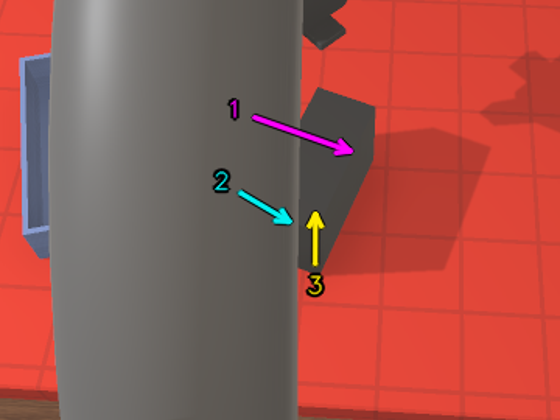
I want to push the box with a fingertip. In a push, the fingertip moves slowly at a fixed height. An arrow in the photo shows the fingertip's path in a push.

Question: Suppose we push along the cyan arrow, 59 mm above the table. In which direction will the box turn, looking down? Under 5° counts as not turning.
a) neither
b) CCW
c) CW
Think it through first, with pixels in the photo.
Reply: The push goes from (240, 192) to (289, 221).
In the photo, it goes mostly right.
The center of mass is at (318, 181). Projected to the push's height, it's at (317, 166).
The push's line passes below the center of mass.
Pushing right, below the center of mass, turns it counterclockwise.
Answer: b
